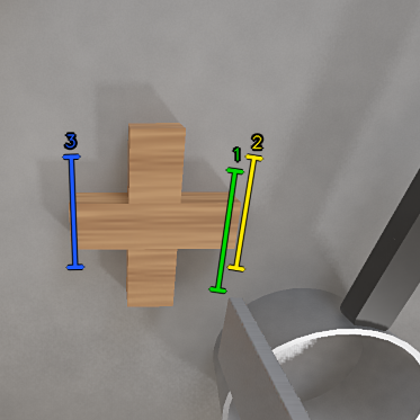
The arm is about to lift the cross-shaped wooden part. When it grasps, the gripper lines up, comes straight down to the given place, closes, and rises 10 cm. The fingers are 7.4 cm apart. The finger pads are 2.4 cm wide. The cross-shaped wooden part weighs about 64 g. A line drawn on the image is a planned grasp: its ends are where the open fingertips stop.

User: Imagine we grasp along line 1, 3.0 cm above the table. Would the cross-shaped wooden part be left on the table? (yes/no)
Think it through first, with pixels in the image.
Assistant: Open fingertips: (217, 290) and (235, 170)
Way in: clear.
Between the pads: nothing. They close 1.1 cm short of it.
Answer: yes
